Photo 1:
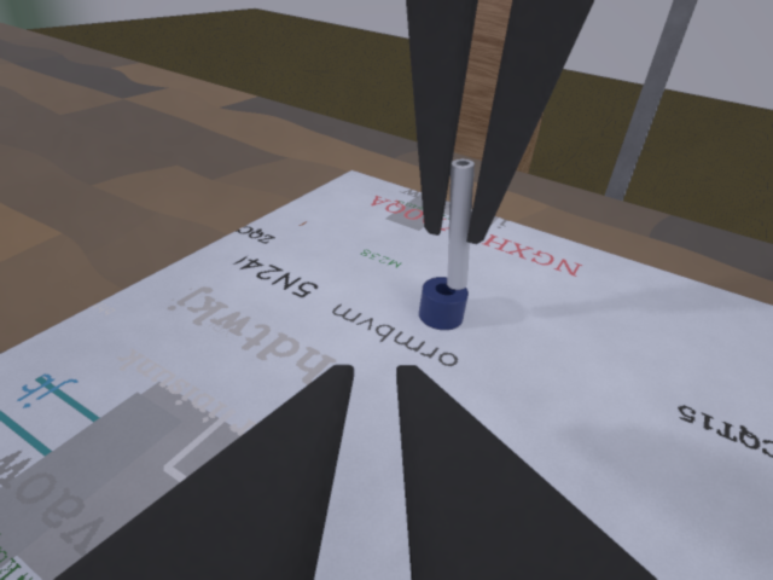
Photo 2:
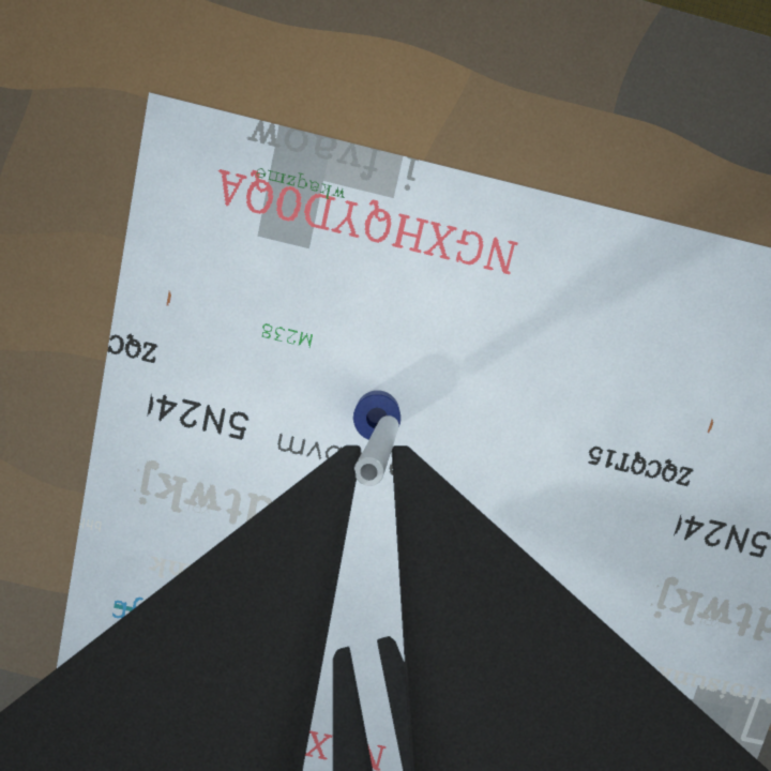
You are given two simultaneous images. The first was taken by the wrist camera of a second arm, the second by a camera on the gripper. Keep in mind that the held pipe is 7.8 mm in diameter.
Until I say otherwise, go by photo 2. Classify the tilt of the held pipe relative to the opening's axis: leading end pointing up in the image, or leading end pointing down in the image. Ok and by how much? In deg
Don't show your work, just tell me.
up, 2 degrees
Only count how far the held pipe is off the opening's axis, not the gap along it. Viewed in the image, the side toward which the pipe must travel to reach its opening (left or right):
Left
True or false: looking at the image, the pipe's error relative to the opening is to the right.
True
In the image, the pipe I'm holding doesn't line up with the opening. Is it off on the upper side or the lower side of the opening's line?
lower
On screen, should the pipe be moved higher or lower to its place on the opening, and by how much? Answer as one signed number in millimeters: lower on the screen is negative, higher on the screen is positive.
+2 mm
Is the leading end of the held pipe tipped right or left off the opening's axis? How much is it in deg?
right, 7 degrees
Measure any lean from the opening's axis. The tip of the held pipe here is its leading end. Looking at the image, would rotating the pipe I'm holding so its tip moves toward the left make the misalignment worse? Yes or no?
No
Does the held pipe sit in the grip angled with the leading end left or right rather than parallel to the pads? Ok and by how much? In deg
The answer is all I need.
right, 7 degrees
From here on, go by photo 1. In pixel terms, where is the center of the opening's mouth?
[445, 289]
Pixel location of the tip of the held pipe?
[457, 283]
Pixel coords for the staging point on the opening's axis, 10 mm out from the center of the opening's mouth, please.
[449, 268]
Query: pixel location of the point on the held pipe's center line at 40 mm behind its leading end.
[461, 187]
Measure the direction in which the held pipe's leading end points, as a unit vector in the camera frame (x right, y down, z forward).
[0.04, 0.81, 0.58]
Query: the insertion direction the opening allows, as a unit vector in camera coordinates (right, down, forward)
[-0.08, 0.81, 0.58]
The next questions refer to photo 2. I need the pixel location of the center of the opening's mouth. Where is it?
[377, 418]
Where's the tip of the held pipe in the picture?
[388, 426]
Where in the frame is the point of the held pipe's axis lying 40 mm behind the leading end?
[373, 461]
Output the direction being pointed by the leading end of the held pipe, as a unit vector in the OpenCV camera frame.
[0.11, -0.15, 0.98]
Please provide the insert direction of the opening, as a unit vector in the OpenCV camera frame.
[0.00, -0.11, 0.99]
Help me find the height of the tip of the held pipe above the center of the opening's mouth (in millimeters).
5 mm
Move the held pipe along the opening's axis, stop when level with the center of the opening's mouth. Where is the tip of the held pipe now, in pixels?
[388, 423]
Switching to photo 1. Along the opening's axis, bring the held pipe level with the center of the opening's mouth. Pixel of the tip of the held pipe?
[455, 294]
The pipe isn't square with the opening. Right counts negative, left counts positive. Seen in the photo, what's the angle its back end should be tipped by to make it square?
-7°
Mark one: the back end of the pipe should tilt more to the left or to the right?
right
